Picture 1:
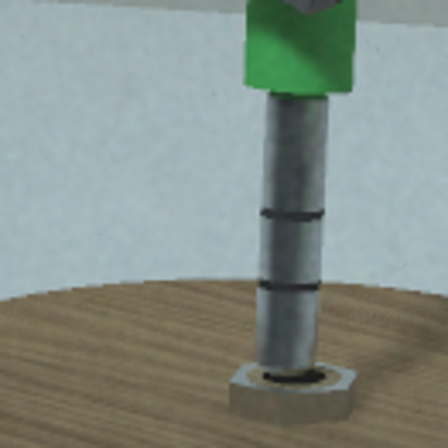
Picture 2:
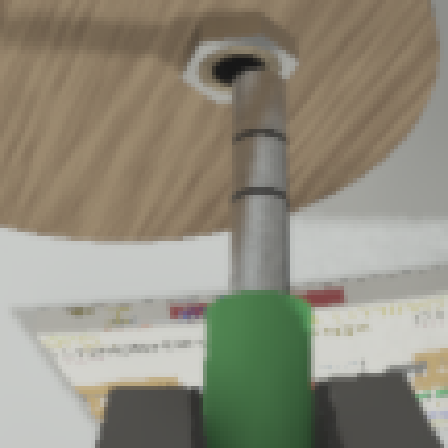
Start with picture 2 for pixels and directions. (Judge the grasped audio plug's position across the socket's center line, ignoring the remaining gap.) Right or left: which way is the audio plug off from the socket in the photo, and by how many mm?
Right, 2.4 mm
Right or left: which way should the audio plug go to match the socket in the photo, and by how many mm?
Left, 2.4 mm
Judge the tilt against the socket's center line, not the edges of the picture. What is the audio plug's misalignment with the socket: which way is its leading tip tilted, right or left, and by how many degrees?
Right, 4 degrees
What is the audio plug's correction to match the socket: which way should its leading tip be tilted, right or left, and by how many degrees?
Left, 4 degrees
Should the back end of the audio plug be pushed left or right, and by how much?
Right, 4°
